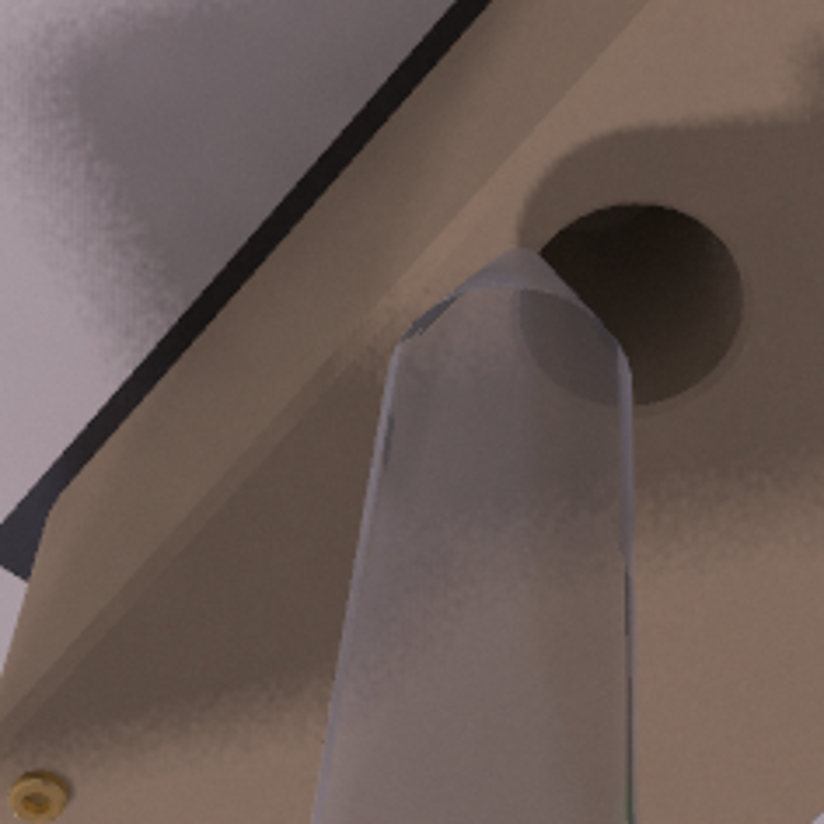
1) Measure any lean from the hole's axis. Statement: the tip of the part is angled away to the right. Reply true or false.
true
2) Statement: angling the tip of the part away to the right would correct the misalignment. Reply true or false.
false
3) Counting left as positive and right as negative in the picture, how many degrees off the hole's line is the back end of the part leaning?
7°
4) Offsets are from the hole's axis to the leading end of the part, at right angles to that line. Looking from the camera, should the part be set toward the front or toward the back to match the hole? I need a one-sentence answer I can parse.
It should be set toward the back.
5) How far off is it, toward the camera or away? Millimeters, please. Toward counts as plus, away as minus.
+6.5 mm
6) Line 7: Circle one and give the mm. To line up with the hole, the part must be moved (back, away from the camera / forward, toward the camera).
Back, away from the camera, 6.5 mm
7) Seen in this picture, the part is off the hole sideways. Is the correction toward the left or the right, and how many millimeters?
Toward the right, 6.9 mm
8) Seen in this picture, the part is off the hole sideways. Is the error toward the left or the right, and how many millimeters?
Toward the left, 6.9 mm
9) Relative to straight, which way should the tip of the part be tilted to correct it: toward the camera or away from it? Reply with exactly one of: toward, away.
away
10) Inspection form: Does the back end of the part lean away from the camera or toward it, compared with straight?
The back end leans 6° away from the camera.
